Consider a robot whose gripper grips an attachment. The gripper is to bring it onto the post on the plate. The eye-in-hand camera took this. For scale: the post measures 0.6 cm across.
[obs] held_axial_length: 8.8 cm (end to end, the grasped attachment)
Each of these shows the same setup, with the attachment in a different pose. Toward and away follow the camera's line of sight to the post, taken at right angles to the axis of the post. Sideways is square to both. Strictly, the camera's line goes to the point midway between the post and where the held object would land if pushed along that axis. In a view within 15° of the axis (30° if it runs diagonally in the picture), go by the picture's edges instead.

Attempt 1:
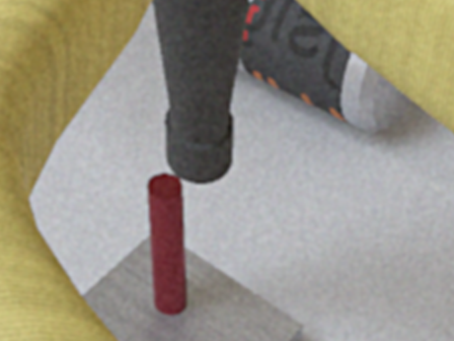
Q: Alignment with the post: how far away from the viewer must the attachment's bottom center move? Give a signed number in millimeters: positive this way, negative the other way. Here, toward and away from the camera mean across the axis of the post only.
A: -0.7
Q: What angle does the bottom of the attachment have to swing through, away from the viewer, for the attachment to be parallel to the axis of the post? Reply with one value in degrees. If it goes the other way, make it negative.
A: -10
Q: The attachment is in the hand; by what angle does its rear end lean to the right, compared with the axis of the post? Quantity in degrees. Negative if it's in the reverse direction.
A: 1
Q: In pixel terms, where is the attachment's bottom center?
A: (199, 156)
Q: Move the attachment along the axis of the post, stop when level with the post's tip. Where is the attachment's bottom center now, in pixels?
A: (199, 183)
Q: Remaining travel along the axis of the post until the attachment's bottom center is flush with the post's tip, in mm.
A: 5.7 mm

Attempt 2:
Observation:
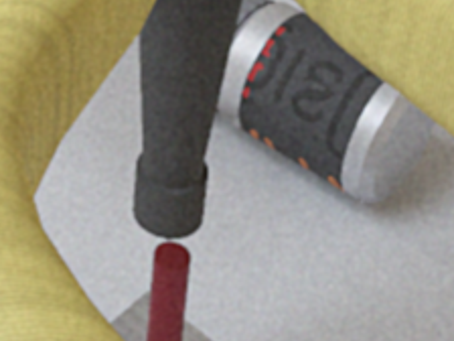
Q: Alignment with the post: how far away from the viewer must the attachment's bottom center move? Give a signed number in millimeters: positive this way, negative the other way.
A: 1.7
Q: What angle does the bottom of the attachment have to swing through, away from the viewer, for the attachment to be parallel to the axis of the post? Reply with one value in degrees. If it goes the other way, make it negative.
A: 2
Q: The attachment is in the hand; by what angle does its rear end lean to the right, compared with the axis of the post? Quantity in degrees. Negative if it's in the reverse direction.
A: 0
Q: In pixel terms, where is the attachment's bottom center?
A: (167, 214)
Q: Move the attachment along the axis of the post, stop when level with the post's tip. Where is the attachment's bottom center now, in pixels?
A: (163, 263)
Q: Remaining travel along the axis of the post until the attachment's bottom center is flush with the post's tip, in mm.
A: 10.4 mm

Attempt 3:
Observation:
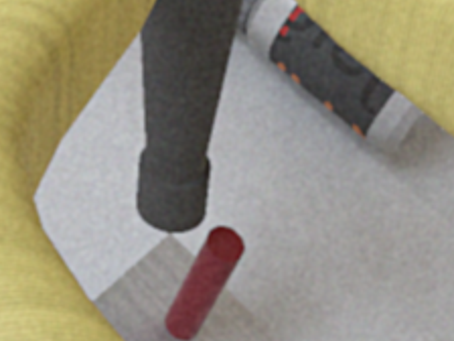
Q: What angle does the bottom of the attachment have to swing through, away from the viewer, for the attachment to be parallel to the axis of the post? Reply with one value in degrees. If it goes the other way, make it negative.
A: 8
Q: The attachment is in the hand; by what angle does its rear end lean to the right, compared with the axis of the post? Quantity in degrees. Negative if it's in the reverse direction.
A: -14
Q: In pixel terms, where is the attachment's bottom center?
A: (170, 207)
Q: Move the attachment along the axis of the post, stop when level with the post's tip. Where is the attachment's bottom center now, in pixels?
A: (164, 220)
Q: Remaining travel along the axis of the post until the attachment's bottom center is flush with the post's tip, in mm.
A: 3.8 mm

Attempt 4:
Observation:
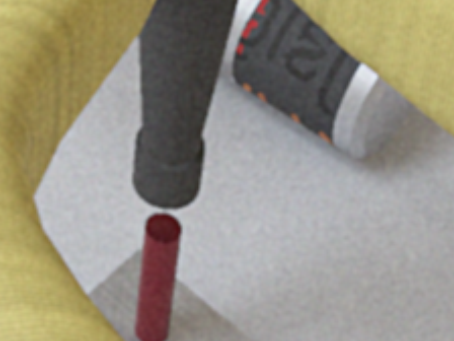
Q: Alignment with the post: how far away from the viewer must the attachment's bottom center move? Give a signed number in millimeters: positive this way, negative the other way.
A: -2.4
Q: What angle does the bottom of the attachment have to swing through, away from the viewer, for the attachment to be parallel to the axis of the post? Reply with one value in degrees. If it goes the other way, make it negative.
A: 0
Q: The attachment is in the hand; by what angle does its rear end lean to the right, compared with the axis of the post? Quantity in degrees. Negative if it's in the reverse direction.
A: 0
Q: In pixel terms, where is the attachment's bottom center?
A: (165, 183)
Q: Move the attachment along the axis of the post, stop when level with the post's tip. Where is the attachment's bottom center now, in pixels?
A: (162, 214)
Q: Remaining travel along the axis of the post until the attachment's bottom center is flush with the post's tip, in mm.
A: 7.4 mm

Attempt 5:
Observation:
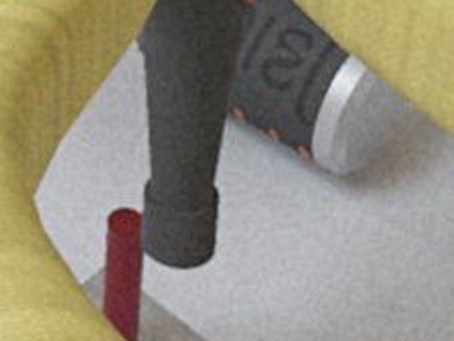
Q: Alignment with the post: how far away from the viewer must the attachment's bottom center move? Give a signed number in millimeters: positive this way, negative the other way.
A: 4.2
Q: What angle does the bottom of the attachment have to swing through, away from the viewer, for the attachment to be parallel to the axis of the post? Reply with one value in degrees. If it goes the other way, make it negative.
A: 9
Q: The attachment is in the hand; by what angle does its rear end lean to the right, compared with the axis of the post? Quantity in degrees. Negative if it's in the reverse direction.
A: -1
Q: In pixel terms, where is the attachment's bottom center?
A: (178, 245)
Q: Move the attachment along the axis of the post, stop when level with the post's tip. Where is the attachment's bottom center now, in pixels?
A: (177, 251)
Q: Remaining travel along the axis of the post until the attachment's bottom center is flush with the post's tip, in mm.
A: 1.2 mm

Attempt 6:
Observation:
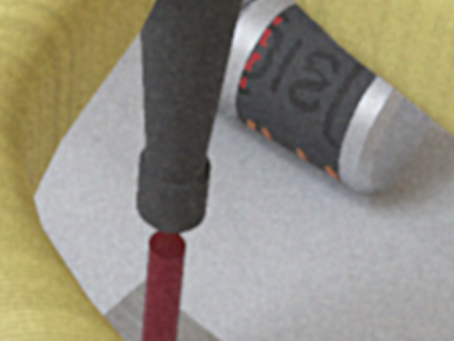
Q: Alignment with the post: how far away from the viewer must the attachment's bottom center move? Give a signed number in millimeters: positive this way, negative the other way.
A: 0.0
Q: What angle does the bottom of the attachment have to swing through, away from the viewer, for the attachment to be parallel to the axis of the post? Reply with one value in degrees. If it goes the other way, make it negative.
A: 0
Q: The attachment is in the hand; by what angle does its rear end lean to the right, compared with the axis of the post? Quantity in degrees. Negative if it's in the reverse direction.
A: 0
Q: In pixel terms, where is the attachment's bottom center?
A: (170, 207)
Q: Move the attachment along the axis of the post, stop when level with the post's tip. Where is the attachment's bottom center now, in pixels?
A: (167, 244)
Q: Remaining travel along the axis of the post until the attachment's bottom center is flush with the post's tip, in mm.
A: 7.6 mm

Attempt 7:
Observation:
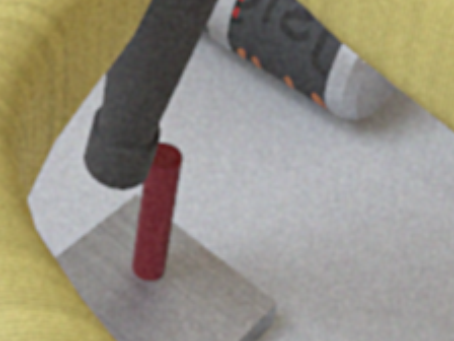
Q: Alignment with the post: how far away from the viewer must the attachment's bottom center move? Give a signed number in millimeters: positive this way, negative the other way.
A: 4.9
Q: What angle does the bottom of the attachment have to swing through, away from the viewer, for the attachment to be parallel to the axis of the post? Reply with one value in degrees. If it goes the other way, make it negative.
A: -5
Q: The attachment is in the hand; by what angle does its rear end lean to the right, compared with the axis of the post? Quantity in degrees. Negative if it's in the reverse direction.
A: 6
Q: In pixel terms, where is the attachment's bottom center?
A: (116, 162)
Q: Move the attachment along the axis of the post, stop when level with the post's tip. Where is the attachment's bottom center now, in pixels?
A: (115, 170)
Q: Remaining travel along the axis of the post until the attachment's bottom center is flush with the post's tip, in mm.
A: 1.6 mm

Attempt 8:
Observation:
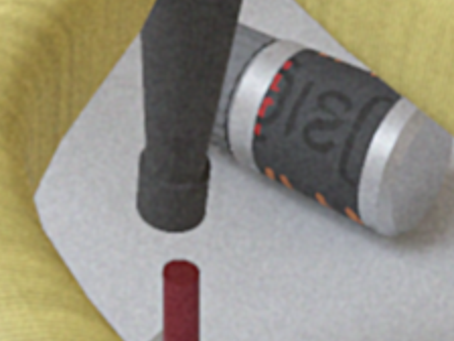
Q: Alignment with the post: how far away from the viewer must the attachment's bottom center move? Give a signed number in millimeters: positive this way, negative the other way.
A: -0.6
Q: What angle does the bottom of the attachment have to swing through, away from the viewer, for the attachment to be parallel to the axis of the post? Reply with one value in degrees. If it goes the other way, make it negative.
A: -6
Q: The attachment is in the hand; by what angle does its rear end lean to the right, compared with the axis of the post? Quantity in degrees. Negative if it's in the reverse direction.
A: 4
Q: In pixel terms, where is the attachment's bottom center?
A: (170, 207)
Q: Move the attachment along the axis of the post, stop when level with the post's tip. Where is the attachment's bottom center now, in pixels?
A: (171, 268)
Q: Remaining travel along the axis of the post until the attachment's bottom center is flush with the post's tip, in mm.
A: 11.6 mm
